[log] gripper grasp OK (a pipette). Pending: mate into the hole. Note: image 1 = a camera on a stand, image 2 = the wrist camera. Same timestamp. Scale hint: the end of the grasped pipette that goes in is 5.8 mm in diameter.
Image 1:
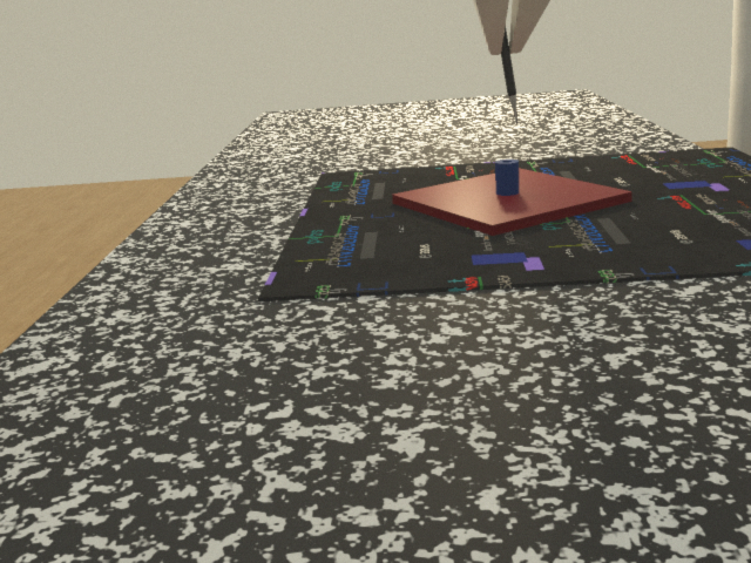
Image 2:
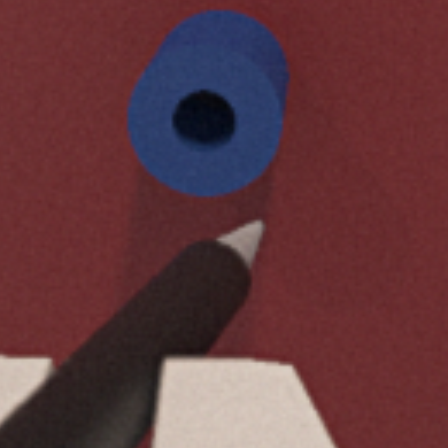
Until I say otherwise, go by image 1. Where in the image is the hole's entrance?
(506, 161)

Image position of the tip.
(517, 125)

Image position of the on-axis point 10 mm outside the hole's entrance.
(506, 149)

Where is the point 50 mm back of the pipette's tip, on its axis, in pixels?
(506, 61)

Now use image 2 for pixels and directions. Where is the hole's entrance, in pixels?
(204, 121)

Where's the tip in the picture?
(258, 226)

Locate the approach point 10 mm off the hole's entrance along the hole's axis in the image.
(196, 141)

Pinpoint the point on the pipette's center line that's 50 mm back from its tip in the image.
(139, 359)

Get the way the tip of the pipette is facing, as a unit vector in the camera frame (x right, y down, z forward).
[0.13, -0.12, 0.98]

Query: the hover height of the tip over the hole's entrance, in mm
29.0 mm

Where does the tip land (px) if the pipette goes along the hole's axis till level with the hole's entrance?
(270, 154)

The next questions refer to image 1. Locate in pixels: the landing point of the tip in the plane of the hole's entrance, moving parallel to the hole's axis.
(518, 161)

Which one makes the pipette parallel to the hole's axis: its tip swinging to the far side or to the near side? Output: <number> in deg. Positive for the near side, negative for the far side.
-5

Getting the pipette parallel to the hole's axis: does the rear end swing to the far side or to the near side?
near side

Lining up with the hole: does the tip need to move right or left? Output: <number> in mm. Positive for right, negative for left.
-8.9

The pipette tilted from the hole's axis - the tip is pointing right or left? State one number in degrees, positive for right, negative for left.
8

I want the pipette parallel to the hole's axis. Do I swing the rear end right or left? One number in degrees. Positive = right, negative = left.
8

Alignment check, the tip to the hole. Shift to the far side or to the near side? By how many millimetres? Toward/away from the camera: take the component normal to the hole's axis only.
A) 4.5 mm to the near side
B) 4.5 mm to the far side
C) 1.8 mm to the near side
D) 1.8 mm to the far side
D

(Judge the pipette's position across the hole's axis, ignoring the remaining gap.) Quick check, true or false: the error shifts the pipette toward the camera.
True
